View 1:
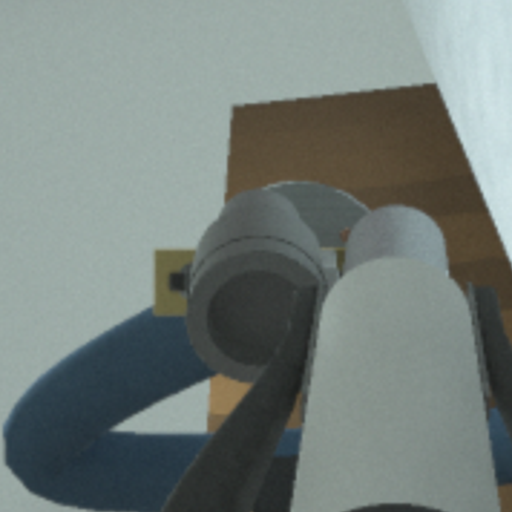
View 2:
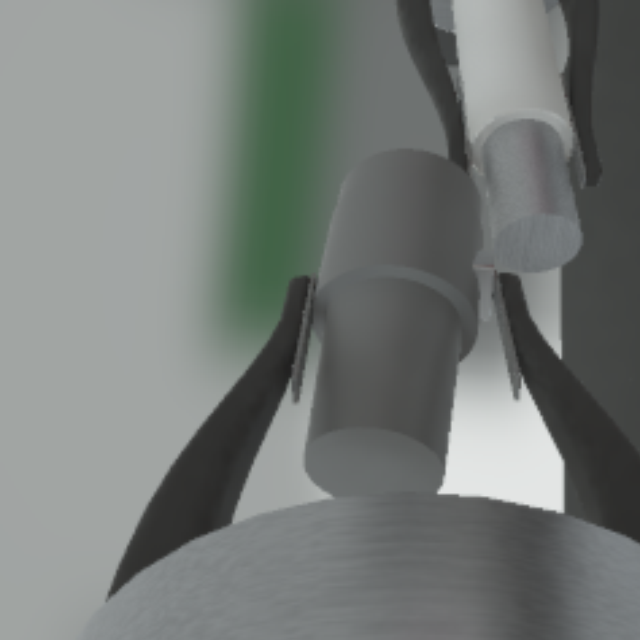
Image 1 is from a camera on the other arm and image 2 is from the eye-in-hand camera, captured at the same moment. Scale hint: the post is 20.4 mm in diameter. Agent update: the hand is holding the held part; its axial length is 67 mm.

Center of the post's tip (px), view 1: (395, 252)
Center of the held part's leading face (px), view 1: (258, 319)
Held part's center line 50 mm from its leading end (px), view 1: (259, 248)
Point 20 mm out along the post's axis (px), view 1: (395, 216)
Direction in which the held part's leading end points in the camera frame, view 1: [0.11, 0.31, -0.94]
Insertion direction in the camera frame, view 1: [-0.02, 0.40, -0.91]
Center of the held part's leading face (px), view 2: (410, 205)
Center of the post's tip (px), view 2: (537, 244)
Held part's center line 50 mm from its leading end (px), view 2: (385, 387)
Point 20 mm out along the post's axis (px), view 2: (549, 313)
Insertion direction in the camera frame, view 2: [-0.01, -0.76, 0.65]
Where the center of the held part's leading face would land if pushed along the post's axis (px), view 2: (410, 197)
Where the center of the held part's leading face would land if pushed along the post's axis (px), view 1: (257, 324)
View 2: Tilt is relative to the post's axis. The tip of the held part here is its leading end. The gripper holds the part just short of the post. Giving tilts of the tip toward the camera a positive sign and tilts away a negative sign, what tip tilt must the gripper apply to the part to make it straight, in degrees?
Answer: +6°
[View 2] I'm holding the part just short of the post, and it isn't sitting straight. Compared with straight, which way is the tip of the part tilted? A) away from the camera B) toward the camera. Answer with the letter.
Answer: A
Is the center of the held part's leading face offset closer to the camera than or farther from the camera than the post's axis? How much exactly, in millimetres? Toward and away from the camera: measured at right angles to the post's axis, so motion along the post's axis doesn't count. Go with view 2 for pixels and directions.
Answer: Closer, 20.4 mm
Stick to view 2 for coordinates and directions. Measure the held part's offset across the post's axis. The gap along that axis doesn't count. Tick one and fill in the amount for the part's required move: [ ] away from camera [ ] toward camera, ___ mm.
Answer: Away from camera, 20.4 mm
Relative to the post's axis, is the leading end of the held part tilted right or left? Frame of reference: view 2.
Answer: Right
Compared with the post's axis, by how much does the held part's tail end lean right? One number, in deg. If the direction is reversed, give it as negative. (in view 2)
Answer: -7
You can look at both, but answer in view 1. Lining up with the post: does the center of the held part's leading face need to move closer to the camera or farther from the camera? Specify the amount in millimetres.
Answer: Closer, 21.4 mm
